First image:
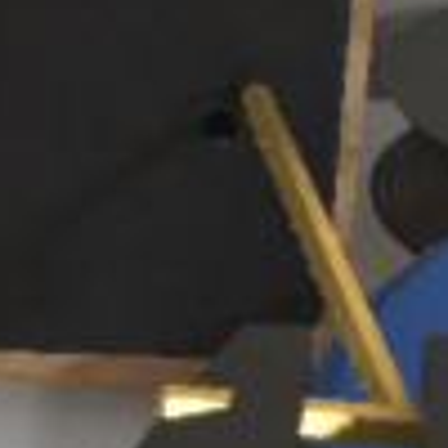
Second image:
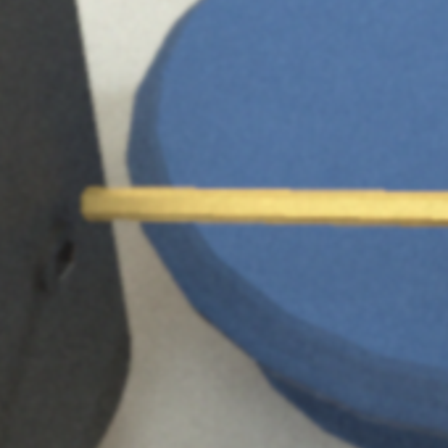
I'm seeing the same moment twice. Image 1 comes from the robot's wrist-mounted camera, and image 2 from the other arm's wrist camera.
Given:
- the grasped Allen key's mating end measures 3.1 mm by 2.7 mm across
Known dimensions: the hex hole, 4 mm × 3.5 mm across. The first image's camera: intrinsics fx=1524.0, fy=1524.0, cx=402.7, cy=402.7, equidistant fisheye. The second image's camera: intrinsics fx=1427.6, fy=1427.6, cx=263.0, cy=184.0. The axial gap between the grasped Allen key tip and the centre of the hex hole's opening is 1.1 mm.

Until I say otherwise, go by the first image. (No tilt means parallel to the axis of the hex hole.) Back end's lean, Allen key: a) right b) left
a

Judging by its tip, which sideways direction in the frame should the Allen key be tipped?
Right

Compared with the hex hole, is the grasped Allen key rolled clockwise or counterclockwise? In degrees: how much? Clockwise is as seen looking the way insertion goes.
Can't tell exactly from this view: probably between 29° clockwise and 1° clockwise. A closer look or another angle would help.

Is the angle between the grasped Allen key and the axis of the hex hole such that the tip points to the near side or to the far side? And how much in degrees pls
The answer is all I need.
8° to the far side

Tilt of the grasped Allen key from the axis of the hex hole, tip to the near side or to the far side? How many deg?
8° to the far side

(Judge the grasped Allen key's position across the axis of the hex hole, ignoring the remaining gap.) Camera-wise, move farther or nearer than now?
Farther

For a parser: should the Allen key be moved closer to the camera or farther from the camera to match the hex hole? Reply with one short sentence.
It should be moved farther from the camera.

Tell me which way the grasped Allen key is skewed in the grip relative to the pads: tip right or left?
Left

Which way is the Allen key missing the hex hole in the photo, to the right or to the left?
It's missing it to the right.

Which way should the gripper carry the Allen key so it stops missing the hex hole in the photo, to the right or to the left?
It should carry it to the left.
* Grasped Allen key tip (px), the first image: (255,95)
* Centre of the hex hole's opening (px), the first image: (219,127)
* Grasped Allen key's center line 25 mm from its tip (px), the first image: (315,235)
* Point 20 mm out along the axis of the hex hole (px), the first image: (207,260)
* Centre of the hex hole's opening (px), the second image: (65,259)
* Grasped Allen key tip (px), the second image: (85,203)
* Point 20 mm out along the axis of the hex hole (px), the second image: (254,319)
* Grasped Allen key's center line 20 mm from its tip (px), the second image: (290,207)
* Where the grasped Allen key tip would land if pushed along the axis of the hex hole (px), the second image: (75,200)
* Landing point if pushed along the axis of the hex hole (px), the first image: (255,89)
